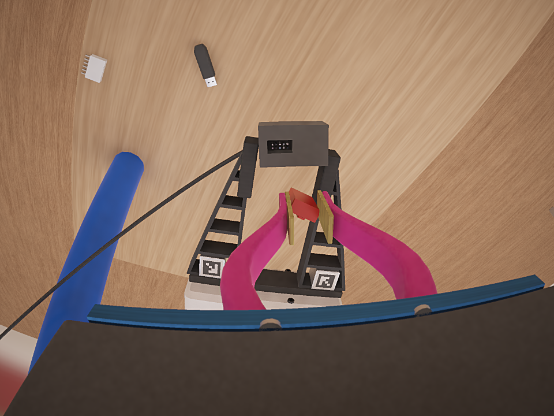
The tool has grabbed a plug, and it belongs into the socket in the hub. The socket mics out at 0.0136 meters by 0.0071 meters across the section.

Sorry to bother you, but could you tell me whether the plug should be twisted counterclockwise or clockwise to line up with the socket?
Counterclockwise
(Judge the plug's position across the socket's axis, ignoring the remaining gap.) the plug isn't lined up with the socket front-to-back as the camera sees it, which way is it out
back, away from the camera
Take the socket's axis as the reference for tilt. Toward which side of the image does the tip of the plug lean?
Left
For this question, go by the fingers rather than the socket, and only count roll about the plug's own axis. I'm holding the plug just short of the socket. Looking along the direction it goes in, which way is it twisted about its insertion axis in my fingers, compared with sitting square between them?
Clockwise
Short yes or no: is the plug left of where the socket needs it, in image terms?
No
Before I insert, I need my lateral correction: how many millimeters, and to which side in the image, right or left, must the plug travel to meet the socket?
2.8 mm, left
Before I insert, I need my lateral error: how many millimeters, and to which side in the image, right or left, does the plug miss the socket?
2.8 mm, right
